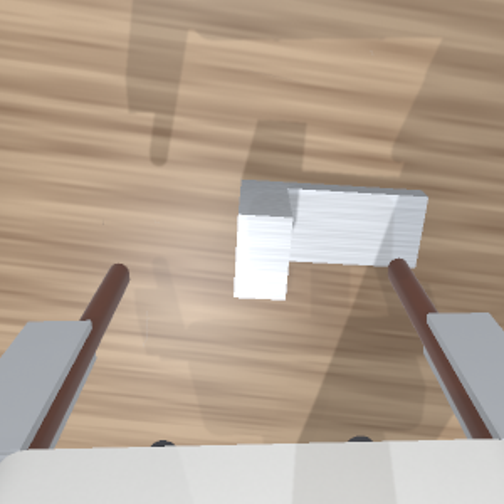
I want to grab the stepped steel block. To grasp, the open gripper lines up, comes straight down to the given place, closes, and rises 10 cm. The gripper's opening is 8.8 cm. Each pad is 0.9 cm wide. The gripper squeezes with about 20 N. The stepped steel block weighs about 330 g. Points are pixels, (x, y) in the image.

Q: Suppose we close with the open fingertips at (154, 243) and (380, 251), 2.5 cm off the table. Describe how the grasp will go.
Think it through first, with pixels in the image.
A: Way in: clear.
The fingers overlap it by 1.7 cm from their tips.
Width at the pads: 1.8 cm
Once gripped, the pads press on it head-on.
Weight: about 330 g
Center of mass: (299, 231), 1.6 cm horizontally from the middle of where it's gripped
The pads can hold that.
Answer: It's held firmly, and lifts cleanly.
